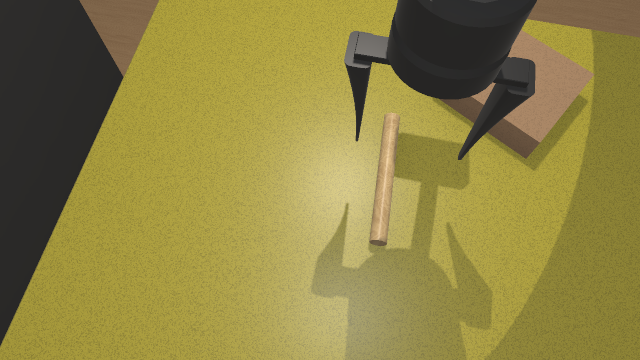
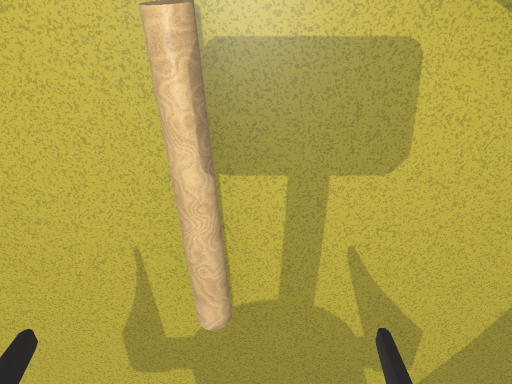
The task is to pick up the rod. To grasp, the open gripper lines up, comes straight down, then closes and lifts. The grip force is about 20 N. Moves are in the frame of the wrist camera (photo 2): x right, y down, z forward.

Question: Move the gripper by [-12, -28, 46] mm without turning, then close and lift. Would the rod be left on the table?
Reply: Yes.

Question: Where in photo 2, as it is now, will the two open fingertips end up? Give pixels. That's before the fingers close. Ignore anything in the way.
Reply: [73, 218] and [308, 217]

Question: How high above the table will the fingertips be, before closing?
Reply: 22 mm
